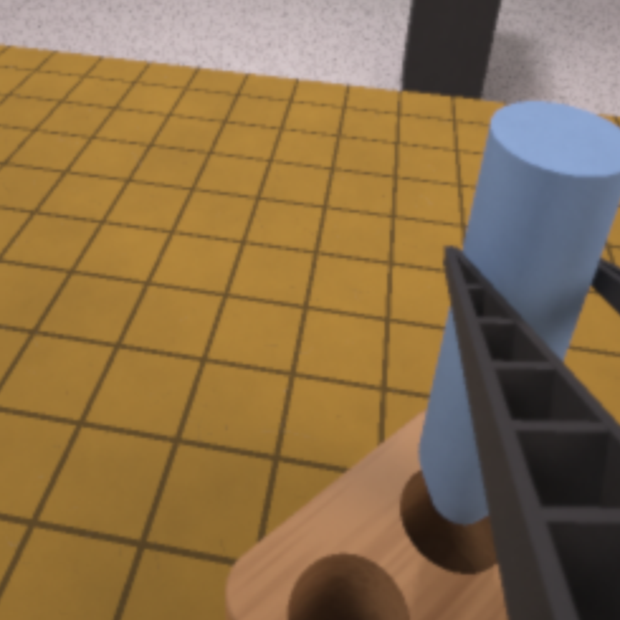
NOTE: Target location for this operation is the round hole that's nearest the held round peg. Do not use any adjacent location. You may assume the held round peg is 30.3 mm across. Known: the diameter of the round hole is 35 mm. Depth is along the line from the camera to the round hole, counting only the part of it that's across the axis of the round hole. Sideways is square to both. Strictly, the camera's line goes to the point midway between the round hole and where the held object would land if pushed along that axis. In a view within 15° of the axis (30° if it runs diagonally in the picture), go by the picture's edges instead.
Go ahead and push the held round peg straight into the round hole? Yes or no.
Yes. It's lined up and straight, so slide it straight in.
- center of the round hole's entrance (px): (454, 515)
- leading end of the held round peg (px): (458, 496)
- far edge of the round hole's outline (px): (467, 469)
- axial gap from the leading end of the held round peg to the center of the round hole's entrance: 8.9 mm
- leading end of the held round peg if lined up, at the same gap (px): (459, 499)
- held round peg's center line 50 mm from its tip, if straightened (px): (488, 391)
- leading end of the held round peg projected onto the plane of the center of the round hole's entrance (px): (453, 512)
